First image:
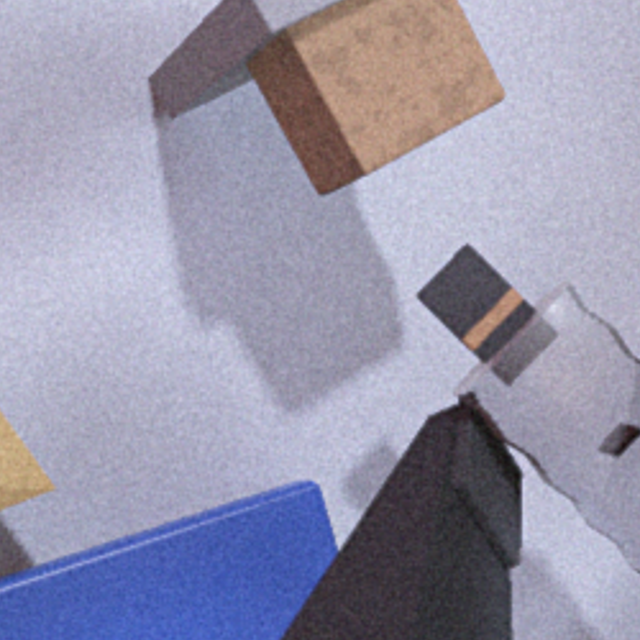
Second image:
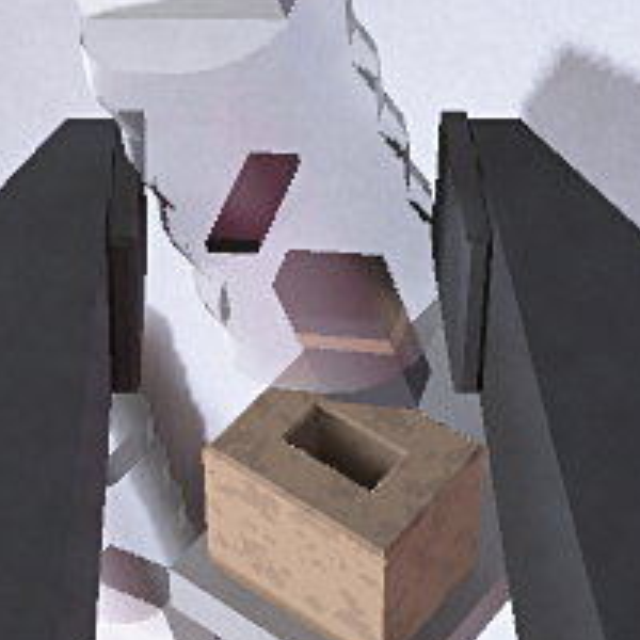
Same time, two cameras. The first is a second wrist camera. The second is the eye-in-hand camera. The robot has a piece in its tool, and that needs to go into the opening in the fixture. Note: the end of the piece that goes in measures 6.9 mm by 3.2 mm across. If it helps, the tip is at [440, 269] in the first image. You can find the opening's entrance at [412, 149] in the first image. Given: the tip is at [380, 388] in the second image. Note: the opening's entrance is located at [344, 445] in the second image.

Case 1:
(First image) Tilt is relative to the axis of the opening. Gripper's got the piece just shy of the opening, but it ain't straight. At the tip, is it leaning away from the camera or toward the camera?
Away
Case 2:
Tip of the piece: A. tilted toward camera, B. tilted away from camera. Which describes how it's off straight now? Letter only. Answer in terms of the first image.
B
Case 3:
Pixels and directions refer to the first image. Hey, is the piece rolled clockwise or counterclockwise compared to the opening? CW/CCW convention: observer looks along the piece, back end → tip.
counterclockwise
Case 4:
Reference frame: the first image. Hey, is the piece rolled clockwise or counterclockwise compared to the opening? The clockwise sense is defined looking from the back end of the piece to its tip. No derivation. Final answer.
counterclockwise
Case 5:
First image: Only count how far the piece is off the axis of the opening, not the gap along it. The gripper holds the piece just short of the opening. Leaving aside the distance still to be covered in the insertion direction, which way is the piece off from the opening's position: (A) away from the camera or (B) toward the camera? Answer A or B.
B
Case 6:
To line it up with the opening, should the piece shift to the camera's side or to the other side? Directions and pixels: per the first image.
the other side
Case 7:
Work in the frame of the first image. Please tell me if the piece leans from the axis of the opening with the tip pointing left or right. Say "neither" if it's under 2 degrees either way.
left
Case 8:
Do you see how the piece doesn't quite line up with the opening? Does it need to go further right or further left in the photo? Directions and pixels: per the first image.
It needs to go further right.
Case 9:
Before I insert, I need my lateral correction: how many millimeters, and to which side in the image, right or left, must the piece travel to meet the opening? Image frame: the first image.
3.0 mm, right
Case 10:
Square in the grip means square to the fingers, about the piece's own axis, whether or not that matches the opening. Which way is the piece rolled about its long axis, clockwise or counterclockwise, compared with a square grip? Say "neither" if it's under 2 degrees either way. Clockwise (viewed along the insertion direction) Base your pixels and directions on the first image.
clockwise
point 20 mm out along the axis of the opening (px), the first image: [511, 333]
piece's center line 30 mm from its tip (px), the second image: [238, 72]
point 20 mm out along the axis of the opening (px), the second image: [347, 253]
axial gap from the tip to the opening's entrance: 10.9 mm
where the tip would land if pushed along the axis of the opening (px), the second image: [376, 488]
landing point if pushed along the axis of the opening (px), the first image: [384, 165]
